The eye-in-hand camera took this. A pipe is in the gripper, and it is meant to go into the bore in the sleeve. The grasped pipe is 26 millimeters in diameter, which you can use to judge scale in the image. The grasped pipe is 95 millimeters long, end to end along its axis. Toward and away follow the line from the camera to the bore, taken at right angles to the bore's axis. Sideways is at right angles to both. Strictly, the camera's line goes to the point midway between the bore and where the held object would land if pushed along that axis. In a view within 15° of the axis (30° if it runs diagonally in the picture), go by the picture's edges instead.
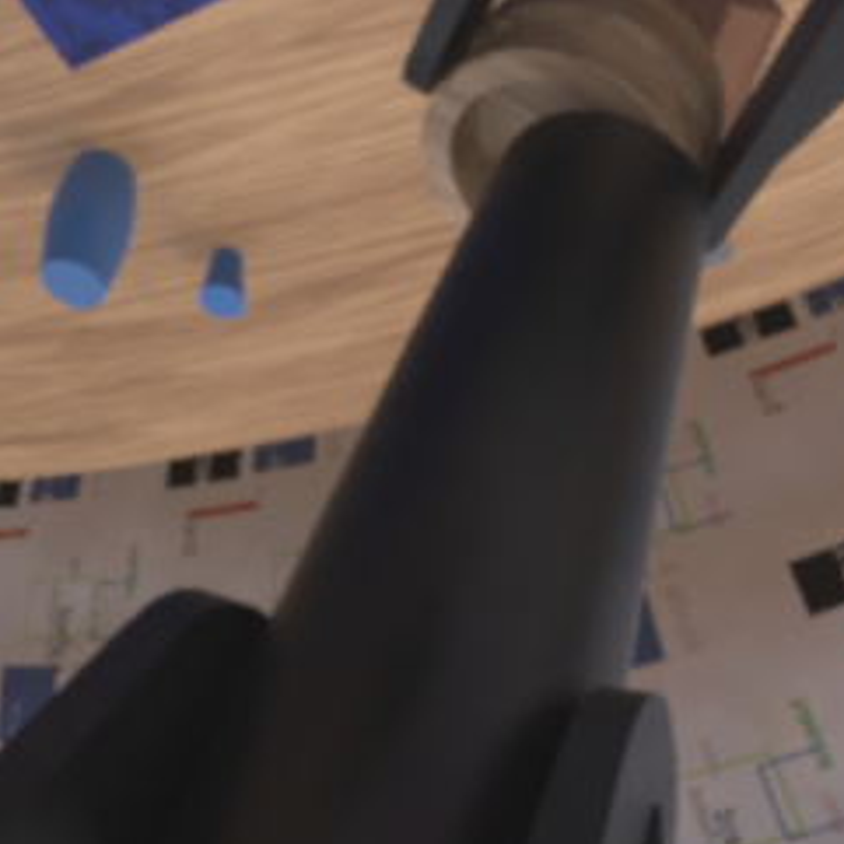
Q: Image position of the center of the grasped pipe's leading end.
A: [602, 201]

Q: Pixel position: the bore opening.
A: [549, 176]

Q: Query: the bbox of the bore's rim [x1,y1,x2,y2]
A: [449, 81, 654, 263]

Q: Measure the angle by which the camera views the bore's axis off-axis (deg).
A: 36

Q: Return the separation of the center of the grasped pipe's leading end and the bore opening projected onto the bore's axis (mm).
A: 3

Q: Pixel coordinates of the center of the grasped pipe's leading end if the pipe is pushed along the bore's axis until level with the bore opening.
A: [608, 188]

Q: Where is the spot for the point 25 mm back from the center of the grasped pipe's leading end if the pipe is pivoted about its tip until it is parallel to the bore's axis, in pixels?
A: [546, 327]

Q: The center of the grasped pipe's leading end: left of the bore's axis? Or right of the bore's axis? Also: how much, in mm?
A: 7 mm right

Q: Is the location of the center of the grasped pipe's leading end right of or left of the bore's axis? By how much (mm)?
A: 7 mm right

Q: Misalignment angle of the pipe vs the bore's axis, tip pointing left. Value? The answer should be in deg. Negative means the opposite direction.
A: 3

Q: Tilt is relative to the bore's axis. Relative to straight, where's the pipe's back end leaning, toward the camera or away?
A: It's leaning away from the camera.

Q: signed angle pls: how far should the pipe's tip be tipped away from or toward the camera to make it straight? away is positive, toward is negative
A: +2°
